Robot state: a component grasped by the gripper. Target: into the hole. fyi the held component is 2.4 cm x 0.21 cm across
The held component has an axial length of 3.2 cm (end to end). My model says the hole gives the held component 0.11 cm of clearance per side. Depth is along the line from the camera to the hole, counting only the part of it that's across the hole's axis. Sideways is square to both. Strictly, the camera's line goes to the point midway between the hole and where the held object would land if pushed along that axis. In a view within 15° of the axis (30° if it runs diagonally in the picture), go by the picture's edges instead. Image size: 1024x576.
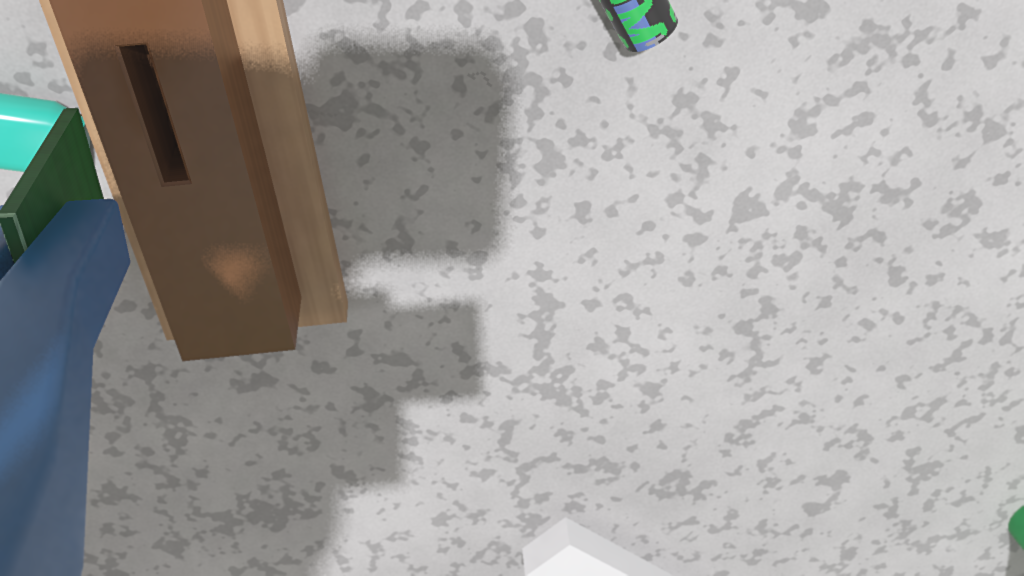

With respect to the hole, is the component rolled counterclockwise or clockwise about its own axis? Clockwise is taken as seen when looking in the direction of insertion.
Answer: clockwise
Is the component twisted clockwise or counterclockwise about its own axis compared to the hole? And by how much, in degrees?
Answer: 2.8° clockwise
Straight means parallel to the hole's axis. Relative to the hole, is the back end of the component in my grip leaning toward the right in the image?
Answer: No
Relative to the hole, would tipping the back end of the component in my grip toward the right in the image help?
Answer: Yes
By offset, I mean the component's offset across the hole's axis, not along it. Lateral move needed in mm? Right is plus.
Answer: 6 mm
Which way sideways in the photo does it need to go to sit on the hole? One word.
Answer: right
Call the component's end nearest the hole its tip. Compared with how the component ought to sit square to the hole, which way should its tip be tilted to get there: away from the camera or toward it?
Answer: Toward it
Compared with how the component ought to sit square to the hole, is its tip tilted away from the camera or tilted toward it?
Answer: Away from the camera
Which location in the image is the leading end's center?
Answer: (91, 178)
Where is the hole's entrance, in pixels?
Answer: (155, 118)
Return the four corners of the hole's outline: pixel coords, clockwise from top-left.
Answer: (118, 48), (145, 45), (188, 181), (163, 184)
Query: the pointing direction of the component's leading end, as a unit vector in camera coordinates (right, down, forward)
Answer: [-0.10, -0.57, 0.82]
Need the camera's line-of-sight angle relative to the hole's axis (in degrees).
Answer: 32.3
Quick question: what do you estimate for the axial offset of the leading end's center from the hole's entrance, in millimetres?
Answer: 18
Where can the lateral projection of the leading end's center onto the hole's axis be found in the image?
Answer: (133, 176)
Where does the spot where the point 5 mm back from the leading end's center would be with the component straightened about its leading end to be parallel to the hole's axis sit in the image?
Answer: (84, 196)
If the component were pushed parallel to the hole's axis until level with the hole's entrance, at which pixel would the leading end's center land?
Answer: (116, 119)
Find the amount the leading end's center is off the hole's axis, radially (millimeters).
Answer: 6
